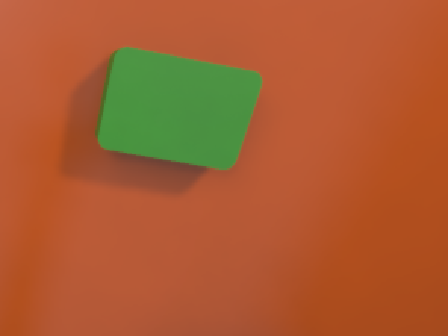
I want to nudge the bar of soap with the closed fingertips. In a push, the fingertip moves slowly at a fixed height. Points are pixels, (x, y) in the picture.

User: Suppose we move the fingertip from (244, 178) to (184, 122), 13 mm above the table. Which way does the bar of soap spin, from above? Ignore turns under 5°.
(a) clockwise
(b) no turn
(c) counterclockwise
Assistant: b
